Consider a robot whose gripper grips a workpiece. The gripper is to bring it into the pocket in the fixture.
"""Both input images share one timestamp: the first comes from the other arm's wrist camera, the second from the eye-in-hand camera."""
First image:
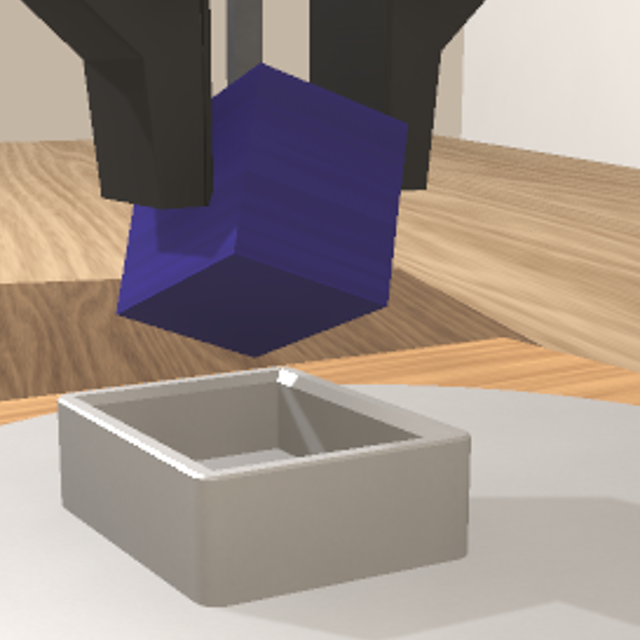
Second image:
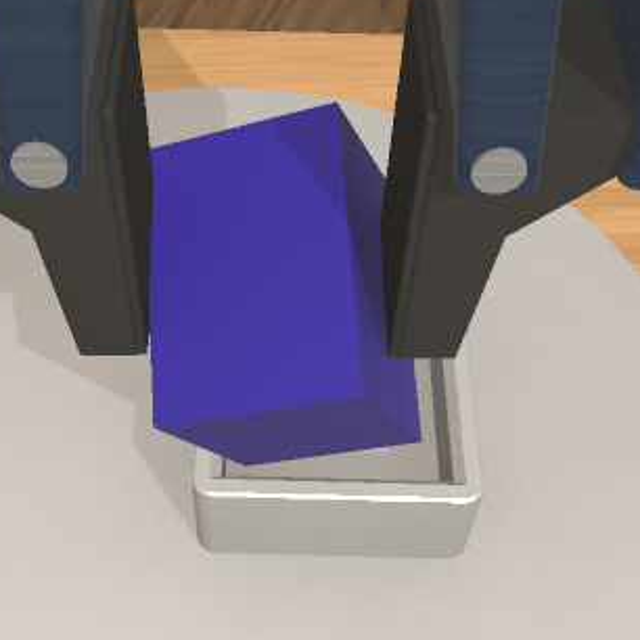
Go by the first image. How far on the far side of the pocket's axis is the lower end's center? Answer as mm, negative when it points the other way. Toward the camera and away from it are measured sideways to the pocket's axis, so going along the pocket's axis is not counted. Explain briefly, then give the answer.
The first image: lower end at (245, 310), pocket at (251, 413)
The second image: lower end at (321, 330), pocket at (336, 353)
Let g be the gap along the axis, d the offset away from the first image's camera, and s the offset to the right in the first image
s ≈ -0.7 mm
In the first image it looks 13.4 mm out along the axis: 0.97 g + 0.24 d = 13.4
In the second image it looks 2.6 mm out along the axis: 0.63 g - 0.71 d + 0.31 s = 2.6
Solving: g = 12.1 mm, d = 6.8 mm
Final answer: 6.8
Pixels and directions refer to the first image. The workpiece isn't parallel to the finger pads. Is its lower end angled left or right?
left
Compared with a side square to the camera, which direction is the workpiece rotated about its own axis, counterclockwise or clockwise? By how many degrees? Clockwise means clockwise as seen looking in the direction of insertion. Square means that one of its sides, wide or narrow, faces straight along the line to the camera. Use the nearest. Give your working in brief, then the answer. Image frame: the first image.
Across its lower end, its midline runs from (170, 286) to (316, 334)
Square to the camera, that would run from (160, 299) to (331, 322)
So it's rolled about 29° counterclockwise
Final answer: counterclockwise, 29°
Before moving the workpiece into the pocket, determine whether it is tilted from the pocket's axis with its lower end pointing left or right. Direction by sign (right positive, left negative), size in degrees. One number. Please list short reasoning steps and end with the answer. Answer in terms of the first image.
Lower end at (245, 310)
20 mm back along its center line: (264, 170)
If it were straight, that would be at (244, 154)
The difference has a component of 20.9 px right
At about 7.68 px/mm, that's 20.9 / 7.68 = 2.7 mm
Its tail end leans asin(2.7 / 20) = 8° that way, so its lower end points left
Final answer: -8
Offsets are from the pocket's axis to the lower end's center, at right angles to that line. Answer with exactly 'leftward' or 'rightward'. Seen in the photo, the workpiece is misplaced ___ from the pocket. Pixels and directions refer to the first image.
leftward
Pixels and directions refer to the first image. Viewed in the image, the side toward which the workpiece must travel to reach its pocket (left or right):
Right
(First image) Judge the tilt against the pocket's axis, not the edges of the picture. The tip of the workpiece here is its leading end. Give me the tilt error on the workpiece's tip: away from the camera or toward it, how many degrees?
Toward the camera, 30°
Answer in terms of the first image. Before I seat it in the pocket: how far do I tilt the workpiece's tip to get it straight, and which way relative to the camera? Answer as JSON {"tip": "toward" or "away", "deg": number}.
{"tip": "away", "deg": 30}
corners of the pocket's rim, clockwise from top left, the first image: (86, 397), (277, 372), (437, 431), (218, 466)
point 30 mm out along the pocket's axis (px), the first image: (249, 176)
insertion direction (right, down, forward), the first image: [0.02, 0.96, 0.27]
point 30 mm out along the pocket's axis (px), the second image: (351, 190)
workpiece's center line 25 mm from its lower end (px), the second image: (245, 264)
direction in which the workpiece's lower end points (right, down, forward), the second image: [0.35, 0.22, 0.91]
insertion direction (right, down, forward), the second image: [-0.02, 0.60, 0.80]
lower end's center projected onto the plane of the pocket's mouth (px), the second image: (317, 388)
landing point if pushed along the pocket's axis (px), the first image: (246, 401)
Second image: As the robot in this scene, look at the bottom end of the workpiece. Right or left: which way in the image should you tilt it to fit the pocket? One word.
left
